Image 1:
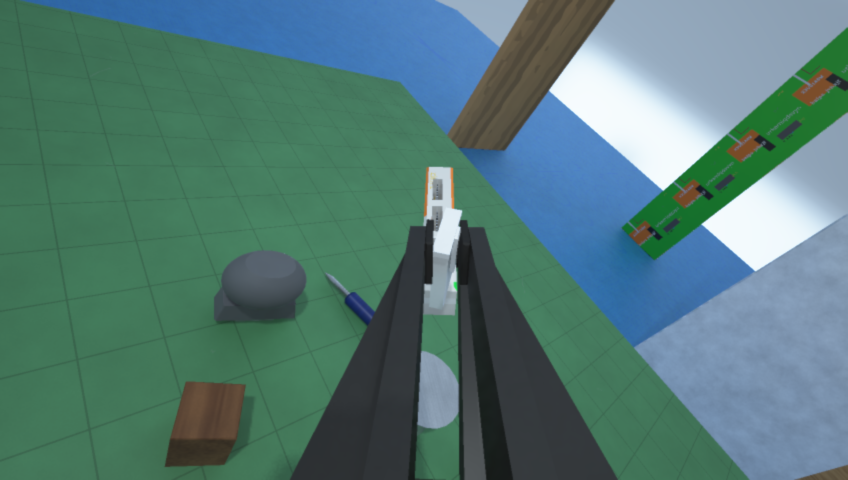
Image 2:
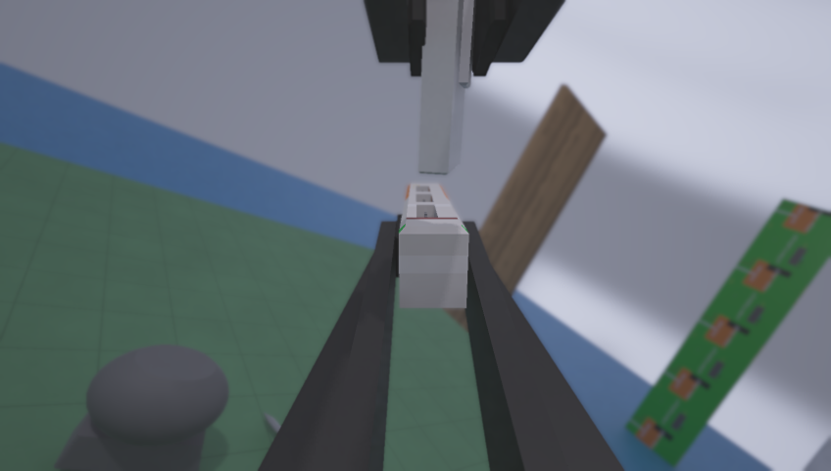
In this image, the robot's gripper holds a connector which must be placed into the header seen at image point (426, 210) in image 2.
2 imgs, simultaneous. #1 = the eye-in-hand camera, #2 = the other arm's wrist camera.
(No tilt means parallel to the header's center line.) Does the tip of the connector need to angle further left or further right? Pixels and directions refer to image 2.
Further right

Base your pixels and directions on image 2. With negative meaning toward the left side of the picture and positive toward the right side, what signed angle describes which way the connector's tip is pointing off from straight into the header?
-2°

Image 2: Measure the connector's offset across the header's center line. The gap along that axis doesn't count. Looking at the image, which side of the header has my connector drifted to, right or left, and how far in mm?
Right, 3.0 mm

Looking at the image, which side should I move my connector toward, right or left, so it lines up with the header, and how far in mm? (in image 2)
Left, 3.0 mm

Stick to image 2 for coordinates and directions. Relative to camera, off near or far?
Near

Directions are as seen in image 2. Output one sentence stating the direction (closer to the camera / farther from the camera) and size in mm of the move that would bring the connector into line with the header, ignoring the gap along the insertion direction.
Move it 28.1 mm farther from the camera.

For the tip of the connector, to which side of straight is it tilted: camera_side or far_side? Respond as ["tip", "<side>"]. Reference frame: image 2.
["tip", "far_side"]

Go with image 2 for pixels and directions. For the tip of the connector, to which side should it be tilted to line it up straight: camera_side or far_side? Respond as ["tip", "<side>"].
["tip", "camera_side"]
